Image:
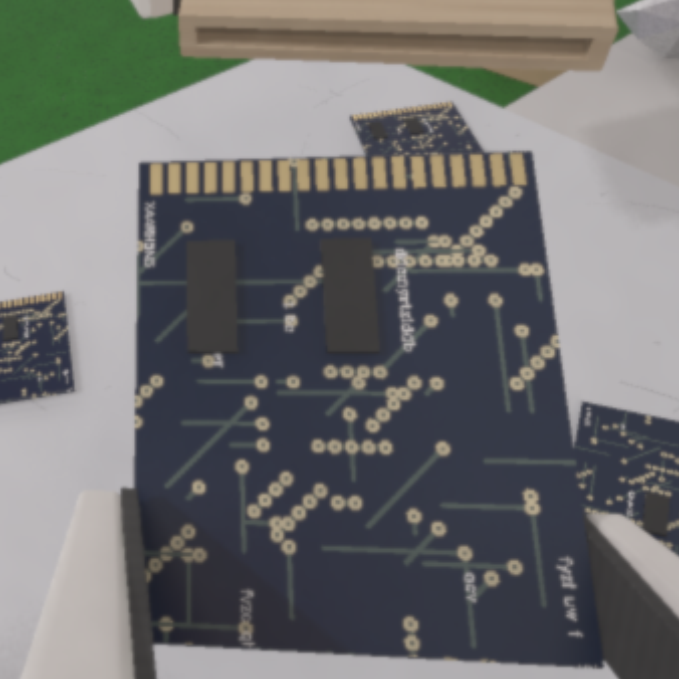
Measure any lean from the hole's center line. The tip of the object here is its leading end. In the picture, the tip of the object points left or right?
left
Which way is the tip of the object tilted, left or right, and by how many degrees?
Left, 6 degrees
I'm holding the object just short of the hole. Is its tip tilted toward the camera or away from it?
Toward the camera.
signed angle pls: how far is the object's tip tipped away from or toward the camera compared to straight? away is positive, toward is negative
-15°
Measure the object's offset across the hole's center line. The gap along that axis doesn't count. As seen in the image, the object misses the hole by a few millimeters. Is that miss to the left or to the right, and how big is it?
To the left, 6 mm
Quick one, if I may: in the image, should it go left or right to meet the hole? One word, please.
right
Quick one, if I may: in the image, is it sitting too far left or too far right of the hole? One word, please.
left
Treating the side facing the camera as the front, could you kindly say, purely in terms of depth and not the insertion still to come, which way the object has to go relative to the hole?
Toward the front
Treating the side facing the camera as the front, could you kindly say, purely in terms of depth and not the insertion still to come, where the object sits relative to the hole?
Behind it
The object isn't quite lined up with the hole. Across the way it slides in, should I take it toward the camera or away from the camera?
toward
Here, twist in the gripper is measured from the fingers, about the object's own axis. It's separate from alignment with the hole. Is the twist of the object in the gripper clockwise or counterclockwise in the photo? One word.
counterclockwise
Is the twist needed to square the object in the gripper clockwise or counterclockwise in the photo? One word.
clockwise
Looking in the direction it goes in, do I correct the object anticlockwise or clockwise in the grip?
clockwise
